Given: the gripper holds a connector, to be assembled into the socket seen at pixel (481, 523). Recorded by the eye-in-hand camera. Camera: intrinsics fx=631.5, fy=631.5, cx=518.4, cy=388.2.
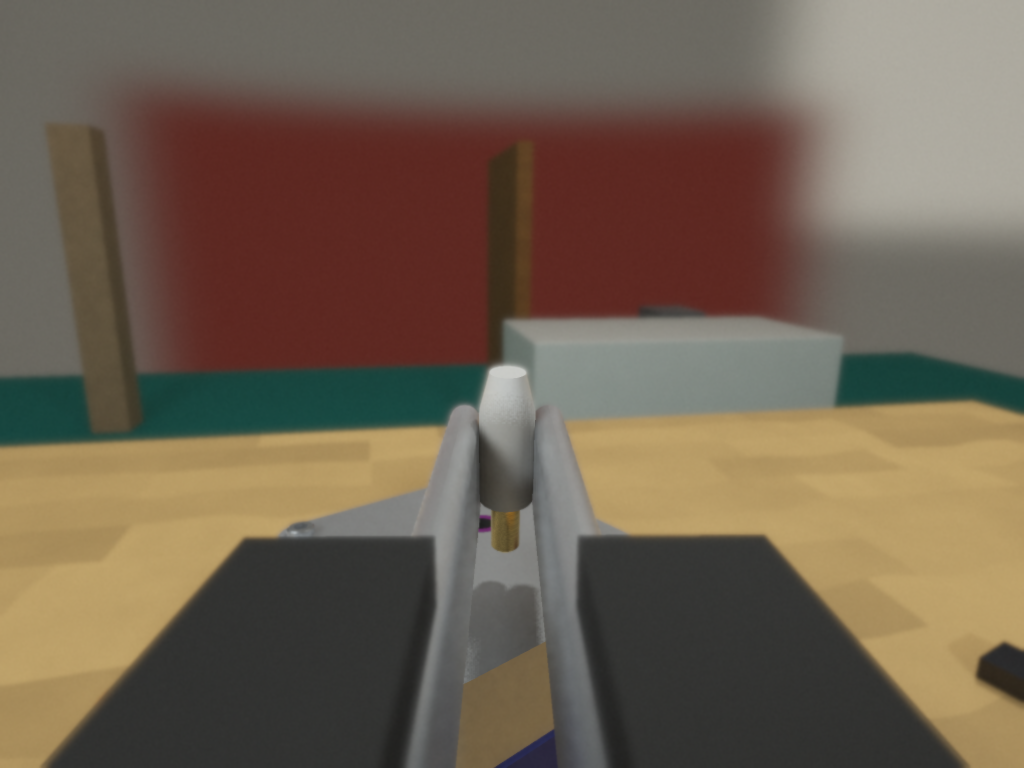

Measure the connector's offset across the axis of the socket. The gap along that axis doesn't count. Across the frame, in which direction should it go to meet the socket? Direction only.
left
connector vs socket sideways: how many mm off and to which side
5 mm, right
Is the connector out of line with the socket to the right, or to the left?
right
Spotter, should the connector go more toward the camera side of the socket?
No
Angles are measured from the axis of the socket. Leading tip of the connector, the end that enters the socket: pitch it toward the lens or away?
Toward the lens
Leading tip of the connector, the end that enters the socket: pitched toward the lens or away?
Away
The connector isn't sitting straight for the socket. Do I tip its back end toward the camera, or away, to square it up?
Away
